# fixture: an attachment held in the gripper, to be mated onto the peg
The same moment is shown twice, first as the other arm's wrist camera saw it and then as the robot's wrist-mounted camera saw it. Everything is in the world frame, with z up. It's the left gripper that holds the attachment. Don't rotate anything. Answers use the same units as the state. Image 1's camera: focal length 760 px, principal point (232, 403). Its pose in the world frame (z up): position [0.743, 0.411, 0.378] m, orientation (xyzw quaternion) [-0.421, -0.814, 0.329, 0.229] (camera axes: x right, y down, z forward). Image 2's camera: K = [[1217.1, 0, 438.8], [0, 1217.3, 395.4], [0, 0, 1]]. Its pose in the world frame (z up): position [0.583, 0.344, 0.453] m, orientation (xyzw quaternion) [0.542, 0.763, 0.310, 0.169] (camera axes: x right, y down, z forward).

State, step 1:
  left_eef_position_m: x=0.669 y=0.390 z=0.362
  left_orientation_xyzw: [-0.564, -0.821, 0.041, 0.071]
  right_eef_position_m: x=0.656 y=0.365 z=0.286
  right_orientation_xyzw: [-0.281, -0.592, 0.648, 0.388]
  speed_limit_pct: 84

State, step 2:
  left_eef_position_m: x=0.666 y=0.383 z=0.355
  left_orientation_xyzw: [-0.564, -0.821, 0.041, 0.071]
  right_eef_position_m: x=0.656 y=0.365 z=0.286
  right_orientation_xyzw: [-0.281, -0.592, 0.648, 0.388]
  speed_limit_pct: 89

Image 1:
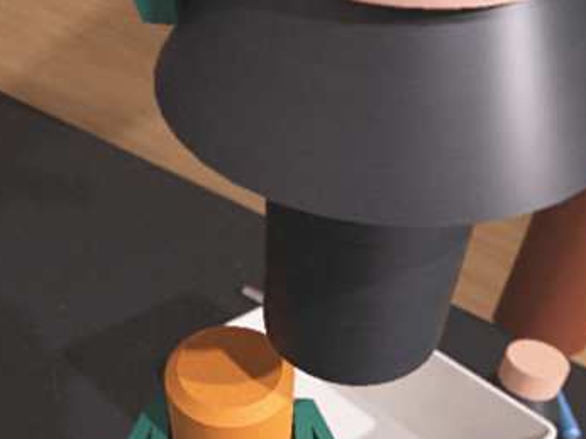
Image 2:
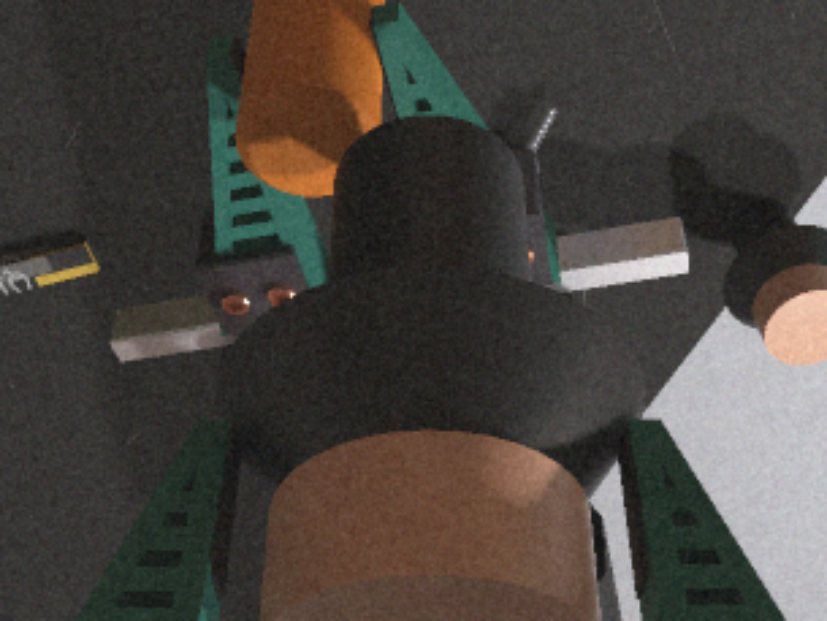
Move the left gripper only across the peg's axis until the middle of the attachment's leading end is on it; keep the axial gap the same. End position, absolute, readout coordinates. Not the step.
x=0.675 y=0.369 z=0.353
